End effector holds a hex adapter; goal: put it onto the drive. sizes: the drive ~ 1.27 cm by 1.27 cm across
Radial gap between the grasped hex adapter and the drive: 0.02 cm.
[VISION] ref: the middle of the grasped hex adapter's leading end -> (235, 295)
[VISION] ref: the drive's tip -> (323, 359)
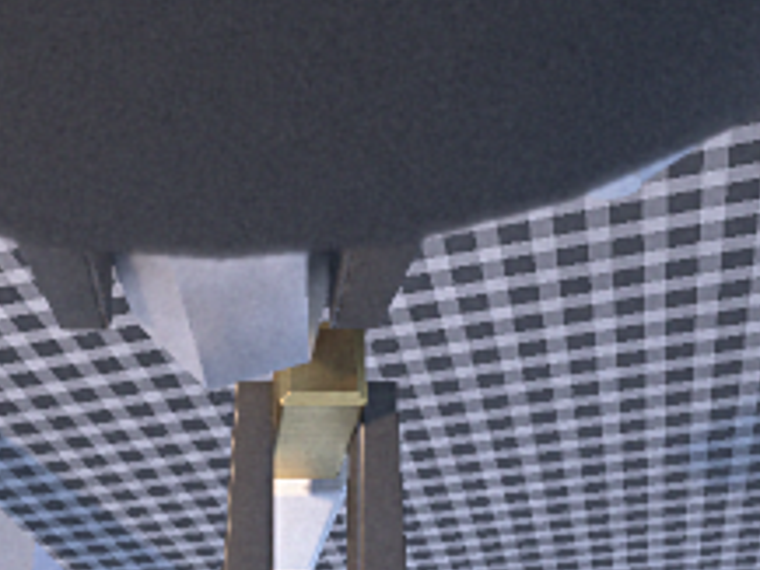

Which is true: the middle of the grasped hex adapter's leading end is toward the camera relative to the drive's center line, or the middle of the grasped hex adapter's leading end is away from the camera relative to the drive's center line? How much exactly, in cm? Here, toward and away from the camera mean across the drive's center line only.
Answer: away, 0.07 cm

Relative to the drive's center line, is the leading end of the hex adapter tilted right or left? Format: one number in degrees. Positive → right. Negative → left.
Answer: +5

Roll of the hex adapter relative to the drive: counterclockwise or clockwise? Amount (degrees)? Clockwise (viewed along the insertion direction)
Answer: counterclockwise, 15°

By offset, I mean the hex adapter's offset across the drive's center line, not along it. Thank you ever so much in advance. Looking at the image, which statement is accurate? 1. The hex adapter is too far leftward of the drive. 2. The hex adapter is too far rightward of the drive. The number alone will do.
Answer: 1

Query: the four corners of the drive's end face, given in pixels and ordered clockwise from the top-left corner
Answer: (286, 325), (359, 325), (361, 394), (287, 394)

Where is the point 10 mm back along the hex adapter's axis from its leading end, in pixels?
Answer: (229, 264)

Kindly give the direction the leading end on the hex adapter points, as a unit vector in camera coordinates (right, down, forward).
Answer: [0.09, 0.24, 0.97]

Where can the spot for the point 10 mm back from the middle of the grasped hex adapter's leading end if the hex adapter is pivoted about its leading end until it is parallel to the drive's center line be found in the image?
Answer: (236, 264)

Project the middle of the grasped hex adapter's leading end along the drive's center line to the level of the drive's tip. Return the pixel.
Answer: (234, 343)

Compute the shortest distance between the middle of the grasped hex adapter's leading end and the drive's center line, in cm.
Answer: 1.30 cm

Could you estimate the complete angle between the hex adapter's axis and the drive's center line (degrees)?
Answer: 5°
